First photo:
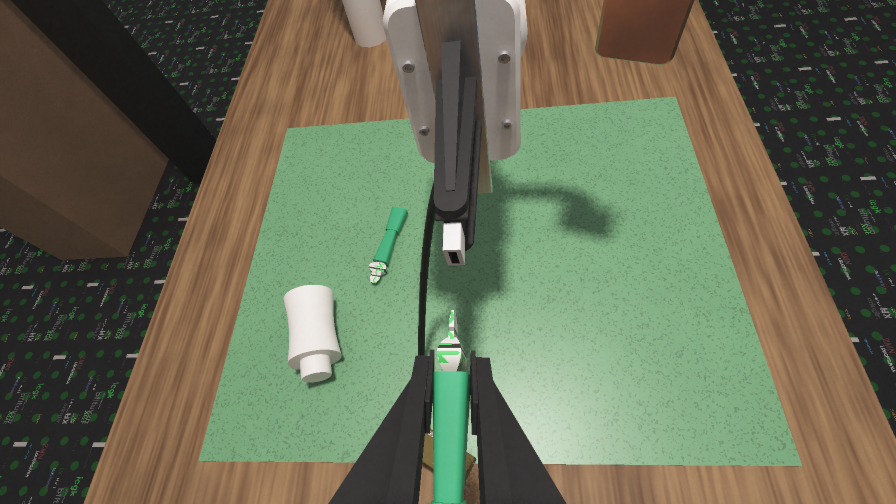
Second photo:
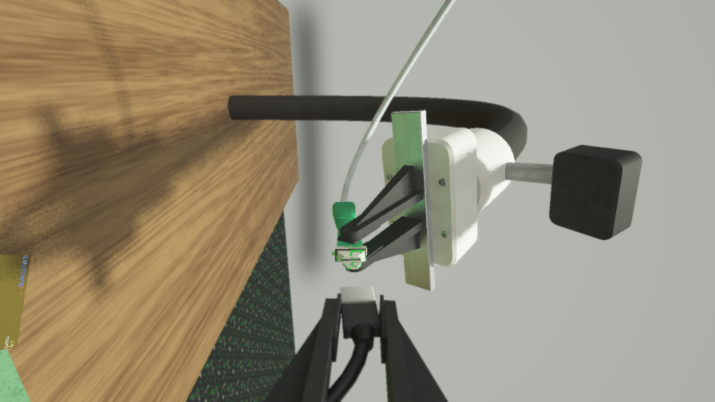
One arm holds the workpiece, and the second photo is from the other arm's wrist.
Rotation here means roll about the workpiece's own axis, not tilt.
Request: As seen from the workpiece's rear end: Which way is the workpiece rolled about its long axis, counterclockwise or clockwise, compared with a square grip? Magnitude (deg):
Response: counterclockwise, 8°

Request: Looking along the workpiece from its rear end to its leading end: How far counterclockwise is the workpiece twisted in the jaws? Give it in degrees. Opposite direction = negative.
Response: 8

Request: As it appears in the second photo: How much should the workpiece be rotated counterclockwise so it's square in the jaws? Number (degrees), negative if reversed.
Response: 8
